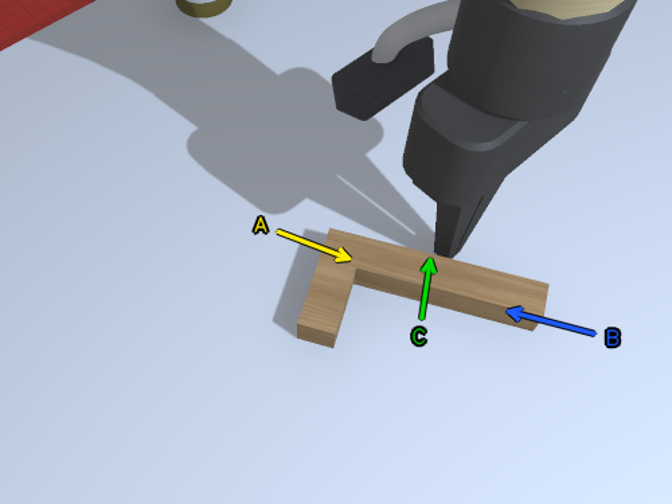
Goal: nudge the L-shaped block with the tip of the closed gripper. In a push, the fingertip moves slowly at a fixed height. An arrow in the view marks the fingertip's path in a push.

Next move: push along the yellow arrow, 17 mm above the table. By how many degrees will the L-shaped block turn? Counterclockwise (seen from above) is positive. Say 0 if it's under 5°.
0
